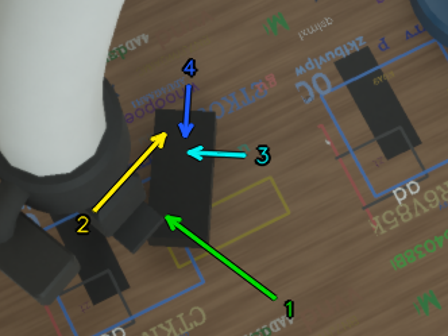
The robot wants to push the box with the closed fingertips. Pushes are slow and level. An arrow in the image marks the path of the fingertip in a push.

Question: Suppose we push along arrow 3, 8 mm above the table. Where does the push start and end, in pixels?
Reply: From (244, 155) to (189, 152)

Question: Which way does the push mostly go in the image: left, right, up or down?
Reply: left

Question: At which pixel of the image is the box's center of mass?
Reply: (182, 178)

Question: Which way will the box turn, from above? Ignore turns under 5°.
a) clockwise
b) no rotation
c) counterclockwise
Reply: c
